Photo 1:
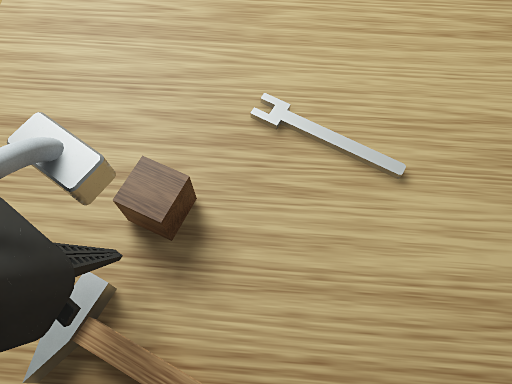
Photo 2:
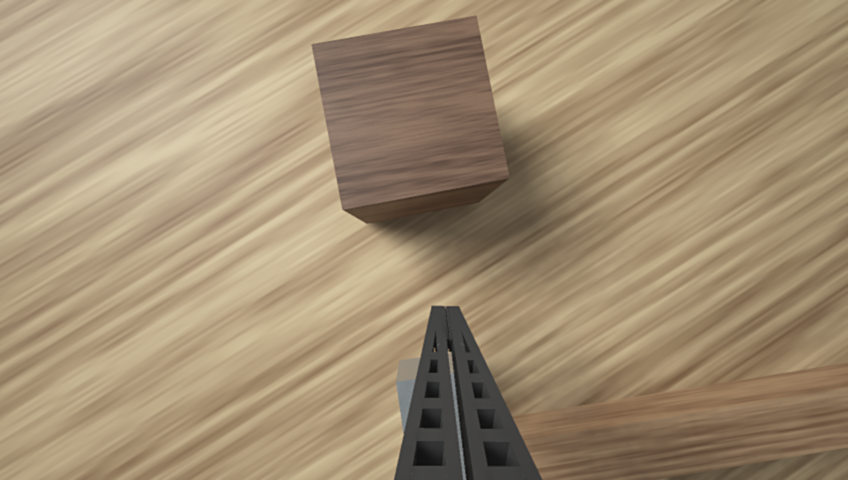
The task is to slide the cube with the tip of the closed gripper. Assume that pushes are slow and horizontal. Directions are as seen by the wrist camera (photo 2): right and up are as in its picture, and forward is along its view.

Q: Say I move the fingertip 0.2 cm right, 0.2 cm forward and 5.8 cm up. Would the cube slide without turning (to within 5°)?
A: No.
